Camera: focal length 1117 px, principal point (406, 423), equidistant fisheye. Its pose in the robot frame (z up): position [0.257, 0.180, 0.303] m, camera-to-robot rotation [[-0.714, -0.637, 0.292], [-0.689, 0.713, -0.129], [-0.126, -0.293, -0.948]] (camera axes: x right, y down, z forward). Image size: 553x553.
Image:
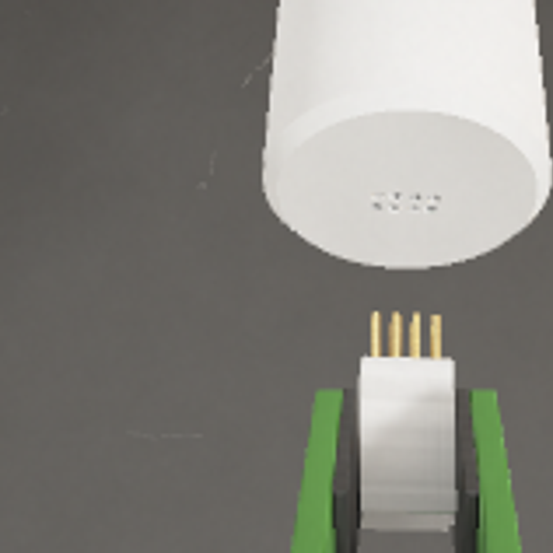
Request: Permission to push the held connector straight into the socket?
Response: Yes. It's lined up and straight, so guide it straight in.
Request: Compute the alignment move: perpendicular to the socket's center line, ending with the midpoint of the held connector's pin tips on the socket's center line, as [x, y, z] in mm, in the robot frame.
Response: [0.0, 0.0, -0.1]
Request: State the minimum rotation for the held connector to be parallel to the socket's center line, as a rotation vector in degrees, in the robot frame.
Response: [0, 0, 0]
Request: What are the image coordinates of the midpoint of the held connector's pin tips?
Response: (405, 320)
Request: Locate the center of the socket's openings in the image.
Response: (404, 202)
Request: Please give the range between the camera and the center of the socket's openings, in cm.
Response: 15.3 cm
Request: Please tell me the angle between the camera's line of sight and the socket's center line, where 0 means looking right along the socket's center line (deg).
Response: 53
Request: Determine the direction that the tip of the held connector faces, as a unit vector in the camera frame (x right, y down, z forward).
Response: [-0.01, -0.90, 0.43]
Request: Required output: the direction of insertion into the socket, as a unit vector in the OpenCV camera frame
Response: [0.00, -0.90, 0.43]
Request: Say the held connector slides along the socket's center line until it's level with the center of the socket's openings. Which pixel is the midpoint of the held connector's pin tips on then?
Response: (404, 202)
